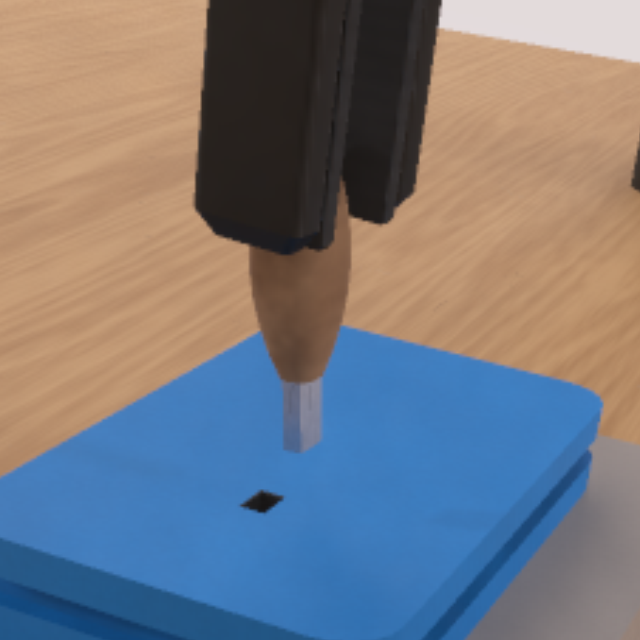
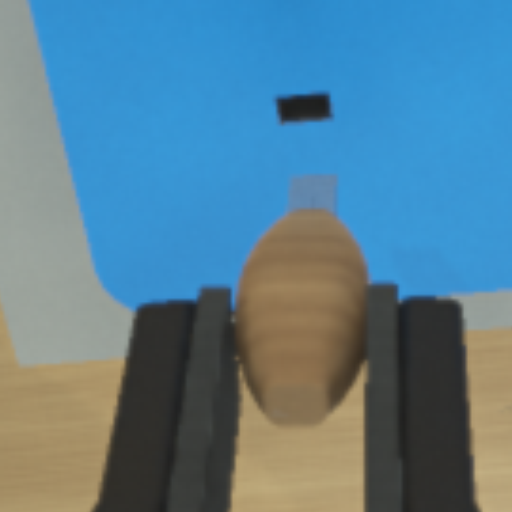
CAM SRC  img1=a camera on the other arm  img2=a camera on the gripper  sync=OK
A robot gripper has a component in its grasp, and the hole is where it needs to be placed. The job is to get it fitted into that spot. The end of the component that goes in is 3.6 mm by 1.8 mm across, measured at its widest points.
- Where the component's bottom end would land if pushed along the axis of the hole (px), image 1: (296, 508)
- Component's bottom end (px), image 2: (314, 185)
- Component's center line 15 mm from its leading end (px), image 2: (305, 289)
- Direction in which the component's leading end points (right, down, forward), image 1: [-0.01, 0.89, 0.46]
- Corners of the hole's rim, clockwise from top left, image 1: (241, 506), (261, 490), (283, 497), (263, 512)
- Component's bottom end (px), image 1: (302, 446)
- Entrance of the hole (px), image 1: (262, 501)
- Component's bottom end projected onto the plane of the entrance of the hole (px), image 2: (316, 141)
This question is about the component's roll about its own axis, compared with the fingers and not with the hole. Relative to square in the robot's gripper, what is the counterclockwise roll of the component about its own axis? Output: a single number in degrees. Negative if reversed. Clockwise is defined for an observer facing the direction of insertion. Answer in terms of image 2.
0
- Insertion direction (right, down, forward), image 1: [-0.11, 0.86, 0.49]
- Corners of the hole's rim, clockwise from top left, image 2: (276, 98), (327, 93), (331, 118), (280, 123)
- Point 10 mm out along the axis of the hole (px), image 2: (300, 179)
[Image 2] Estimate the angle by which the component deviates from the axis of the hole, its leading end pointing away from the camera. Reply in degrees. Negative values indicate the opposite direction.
6
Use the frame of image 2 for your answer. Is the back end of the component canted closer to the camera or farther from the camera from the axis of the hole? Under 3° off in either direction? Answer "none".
Closer
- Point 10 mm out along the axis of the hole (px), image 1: (271, 400)
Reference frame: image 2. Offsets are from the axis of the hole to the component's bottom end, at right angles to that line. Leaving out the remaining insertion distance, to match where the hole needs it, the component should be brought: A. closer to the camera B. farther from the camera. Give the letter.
A
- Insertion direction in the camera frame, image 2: [0.04, -0.51, 0.86]
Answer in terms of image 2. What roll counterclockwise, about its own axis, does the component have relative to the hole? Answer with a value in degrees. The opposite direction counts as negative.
-4
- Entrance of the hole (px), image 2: (304, 108)
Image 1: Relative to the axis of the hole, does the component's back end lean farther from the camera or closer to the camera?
Farther
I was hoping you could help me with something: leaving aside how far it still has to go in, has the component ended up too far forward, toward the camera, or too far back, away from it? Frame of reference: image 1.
forward
